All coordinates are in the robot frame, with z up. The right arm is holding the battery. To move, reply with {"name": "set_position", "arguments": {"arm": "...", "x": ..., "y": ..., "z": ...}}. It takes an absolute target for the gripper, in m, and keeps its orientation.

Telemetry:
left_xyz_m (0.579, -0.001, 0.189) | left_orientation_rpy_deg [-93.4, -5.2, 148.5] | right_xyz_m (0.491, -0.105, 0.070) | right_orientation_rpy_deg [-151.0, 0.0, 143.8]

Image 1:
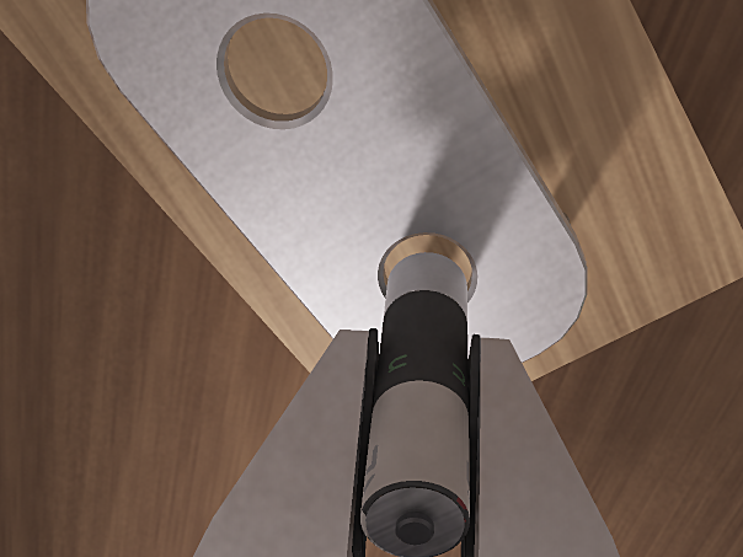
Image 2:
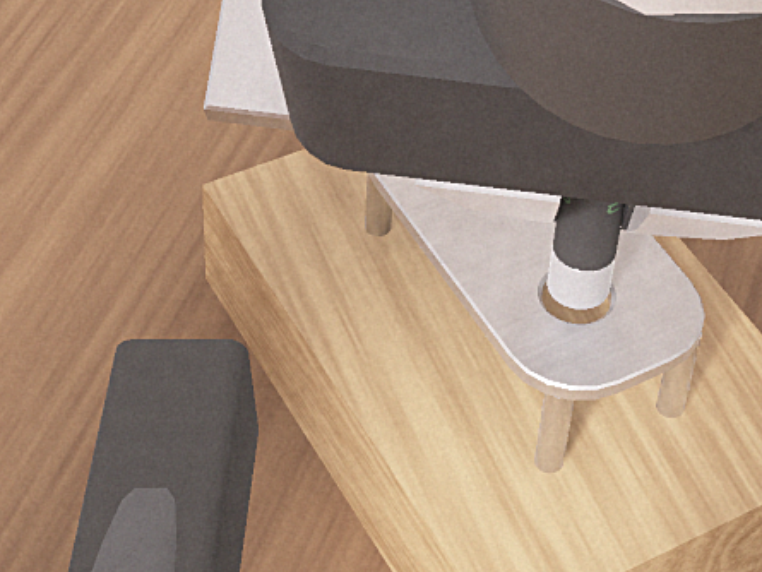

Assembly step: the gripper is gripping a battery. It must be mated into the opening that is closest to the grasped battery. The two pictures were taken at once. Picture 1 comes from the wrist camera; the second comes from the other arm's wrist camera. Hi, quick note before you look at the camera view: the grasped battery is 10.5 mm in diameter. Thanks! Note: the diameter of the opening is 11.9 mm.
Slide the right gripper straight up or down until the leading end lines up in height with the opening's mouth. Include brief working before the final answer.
Now at (0.491, -0.105, 0.070)
Move by (0.000, 0.000, -0.002)
x: 0.491 + 0.000 = 0.491
y: -0.105 + 0.000 = -0.105
z: 0.070 - 0.002 = 0.068
So: {"name": "set_position", "arguments": {"arm": "right", "x": 0.491, "y": -0.105, "z": 0.068}}
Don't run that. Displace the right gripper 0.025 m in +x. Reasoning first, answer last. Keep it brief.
Now at (0.491, -0.105, 0.070)
Move by (0.025, 0.000, 0.000)
x: 0.491 + 0.025 = 0.516
y: -0.105 + 0.000 = -0.105
z: 0.070 + 0.000 = 0.070
So: {"name": "set_position", "arguments": {"arm": "right", "x": 0.516, "y": -0.105, "z": 0.070}}
